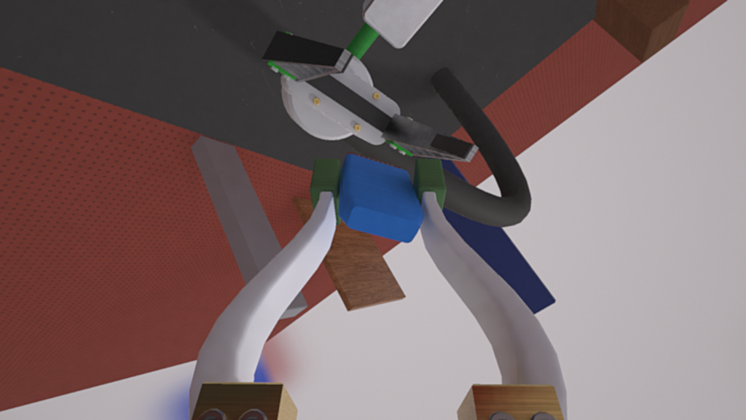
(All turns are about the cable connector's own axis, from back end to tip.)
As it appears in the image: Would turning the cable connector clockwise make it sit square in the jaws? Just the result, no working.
No
